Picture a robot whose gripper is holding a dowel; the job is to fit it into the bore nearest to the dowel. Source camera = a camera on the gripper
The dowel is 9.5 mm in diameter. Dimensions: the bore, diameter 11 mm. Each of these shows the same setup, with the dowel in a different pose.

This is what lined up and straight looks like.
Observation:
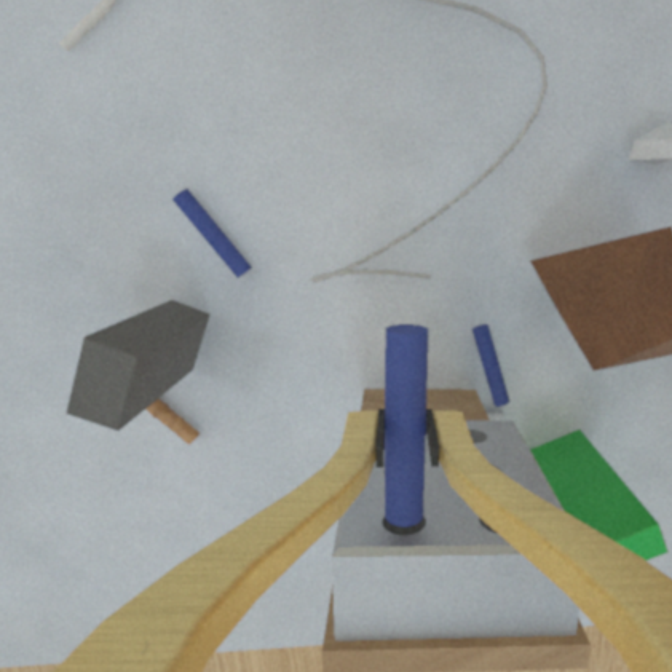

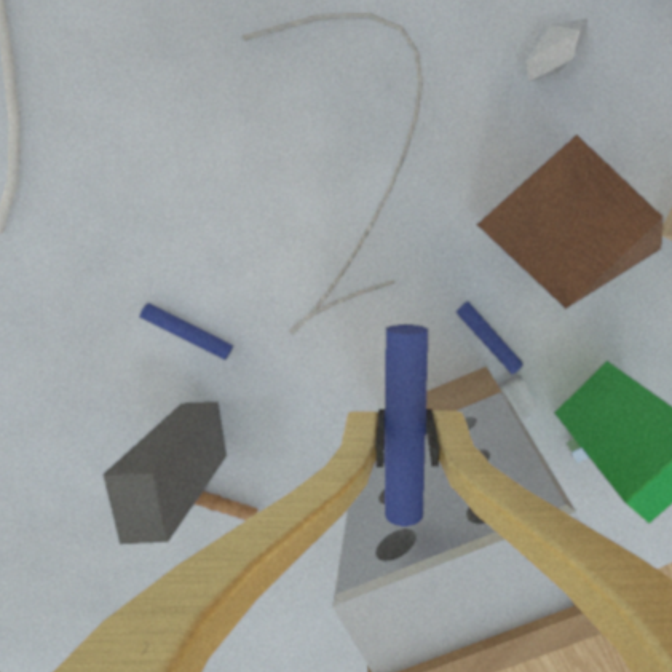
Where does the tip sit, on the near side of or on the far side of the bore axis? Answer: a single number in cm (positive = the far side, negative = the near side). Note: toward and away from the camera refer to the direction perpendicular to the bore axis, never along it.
0.14

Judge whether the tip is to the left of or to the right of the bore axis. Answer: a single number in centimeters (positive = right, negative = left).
0.51

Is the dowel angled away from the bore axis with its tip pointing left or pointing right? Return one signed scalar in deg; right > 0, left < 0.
-23
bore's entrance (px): (395, 544)

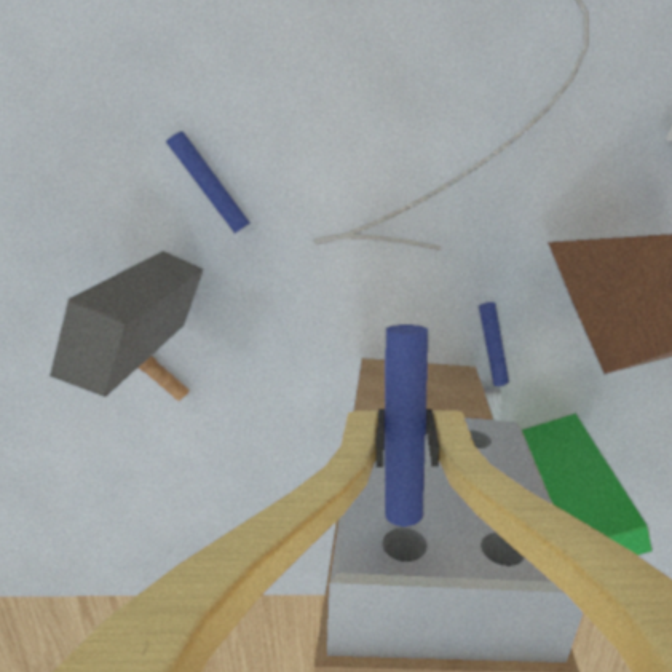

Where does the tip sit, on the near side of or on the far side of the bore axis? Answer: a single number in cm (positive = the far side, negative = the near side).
0.52

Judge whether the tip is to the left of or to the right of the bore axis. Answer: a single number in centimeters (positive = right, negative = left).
-0.10

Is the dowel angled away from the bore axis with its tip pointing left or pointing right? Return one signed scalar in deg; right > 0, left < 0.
5
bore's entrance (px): (404, 544)

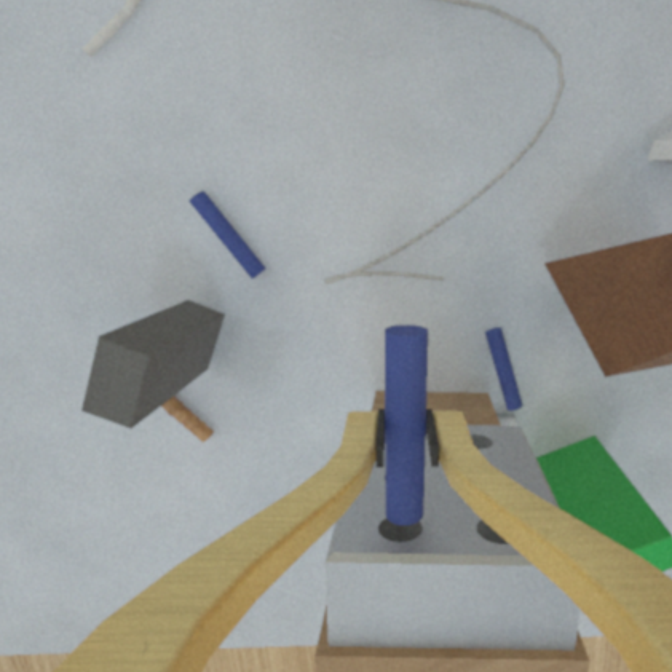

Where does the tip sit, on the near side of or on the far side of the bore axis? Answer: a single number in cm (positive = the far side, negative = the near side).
0.24

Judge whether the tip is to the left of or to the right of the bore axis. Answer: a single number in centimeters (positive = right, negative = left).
0.10

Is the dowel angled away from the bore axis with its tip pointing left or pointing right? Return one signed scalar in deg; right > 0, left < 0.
0
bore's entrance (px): (400, 527)
